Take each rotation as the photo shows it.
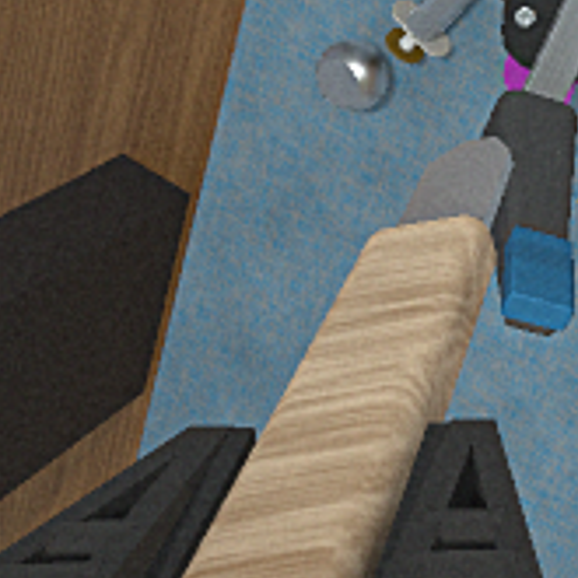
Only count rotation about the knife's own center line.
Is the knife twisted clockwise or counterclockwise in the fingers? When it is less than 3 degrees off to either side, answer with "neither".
counterclockwise
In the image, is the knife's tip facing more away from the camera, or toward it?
away
